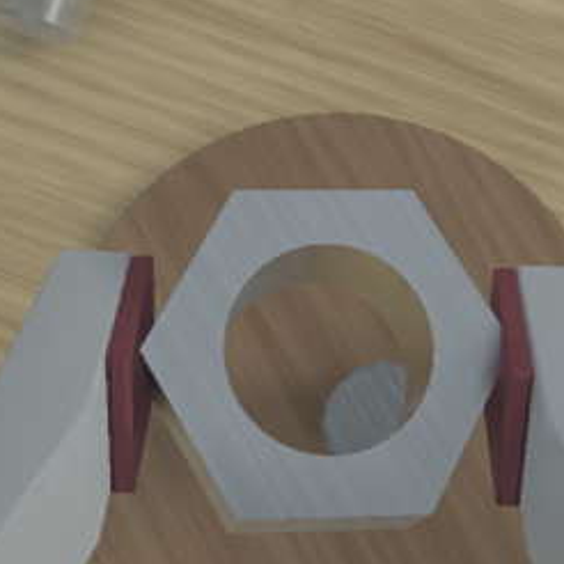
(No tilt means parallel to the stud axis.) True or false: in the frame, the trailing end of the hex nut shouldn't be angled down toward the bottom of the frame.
False
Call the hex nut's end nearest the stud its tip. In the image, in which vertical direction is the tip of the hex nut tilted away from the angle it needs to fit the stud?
Down
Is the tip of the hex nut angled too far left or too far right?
Too far left
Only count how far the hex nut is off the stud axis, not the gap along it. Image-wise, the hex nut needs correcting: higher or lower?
Lower
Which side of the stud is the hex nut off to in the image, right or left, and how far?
Left, 8 mm
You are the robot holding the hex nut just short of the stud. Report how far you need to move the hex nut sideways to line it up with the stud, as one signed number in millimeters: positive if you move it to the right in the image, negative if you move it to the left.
+8 mm
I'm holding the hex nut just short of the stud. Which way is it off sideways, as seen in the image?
Left.
